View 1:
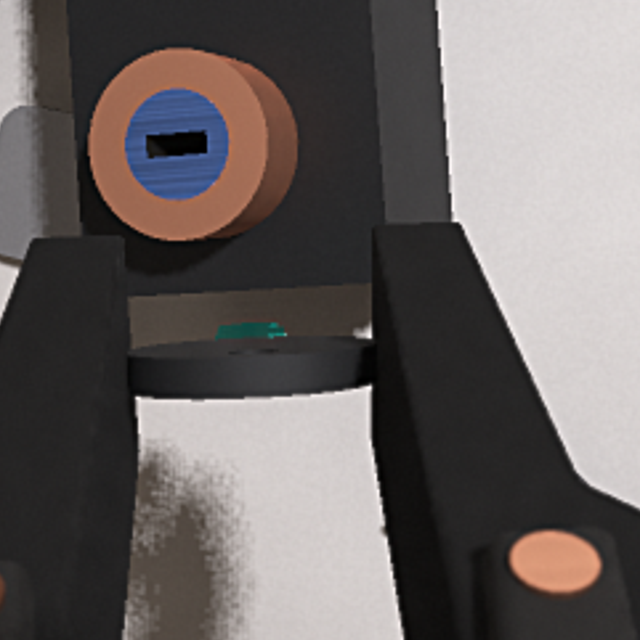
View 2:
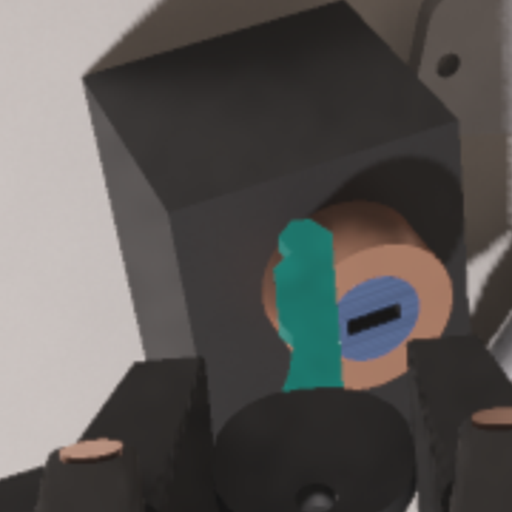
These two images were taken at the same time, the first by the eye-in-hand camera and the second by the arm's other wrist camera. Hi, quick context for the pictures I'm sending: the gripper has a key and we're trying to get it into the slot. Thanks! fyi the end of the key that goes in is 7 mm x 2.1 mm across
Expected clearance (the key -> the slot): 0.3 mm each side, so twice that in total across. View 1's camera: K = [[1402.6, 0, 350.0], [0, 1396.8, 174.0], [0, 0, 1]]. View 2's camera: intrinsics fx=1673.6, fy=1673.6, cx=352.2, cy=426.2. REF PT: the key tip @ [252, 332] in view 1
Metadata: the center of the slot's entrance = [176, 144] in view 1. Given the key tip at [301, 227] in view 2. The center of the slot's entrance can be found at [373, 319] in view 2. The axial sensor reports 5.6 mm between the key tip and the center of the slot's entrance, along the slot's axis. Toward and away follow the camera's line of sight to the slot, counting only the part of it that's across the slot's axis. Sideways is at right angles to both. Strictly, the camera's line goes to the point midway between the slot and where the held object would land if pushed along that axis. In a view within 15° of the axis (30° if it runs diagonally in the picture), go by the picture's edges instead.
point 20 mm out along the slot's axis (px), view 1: [97, 137]
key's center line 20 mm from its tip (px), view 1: [252, 346]
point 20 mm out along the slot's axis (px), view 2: [441, 410]
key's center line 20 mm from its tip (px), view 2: [307, 337]
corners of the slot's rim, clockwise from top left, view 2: [345, 320], [399, 301], [401, 318], [347, 336]
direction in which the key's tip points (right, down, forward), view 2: [-0.05, -0.68, 0.73]
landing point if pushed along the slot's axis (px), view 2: [283, 203]
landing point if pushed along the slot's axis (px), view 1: [269, 327]

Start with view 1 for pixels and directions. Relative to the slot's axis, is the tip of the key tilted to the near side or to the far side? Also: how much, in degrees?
20.5° to the far side

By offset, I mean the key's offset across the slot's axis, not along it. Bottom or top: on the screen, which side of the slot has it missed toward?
bottom

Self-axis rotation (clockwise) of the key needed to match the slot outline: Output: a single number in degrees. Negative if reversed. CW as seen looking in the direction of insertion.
-1.7

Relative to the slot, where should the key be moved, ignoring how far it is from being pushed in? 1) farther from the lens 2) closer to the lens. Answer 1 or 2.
1

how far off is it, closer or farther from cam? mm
closer, 9.6 mm

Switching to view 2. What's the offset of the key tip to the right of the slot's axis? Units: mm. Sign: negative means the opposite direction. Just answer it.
-0.4
